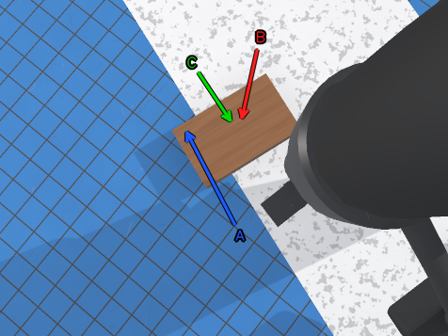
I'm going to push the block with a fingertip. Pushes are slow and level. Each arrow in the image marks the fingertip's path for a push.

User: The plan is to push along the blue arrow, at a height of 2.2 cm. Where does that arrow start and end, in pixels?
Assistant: From (234, 224) to (187, 132)

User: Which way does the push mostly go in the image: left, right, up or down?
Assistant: up

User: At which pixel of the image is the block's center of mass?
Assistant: (236, 131)

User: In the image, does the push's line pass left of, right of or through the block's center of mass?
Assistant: Left of it

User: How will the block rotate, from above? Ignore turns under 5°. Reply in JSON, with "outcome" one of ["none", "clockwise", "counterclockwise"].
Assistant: {"outcome": "clockwise"}
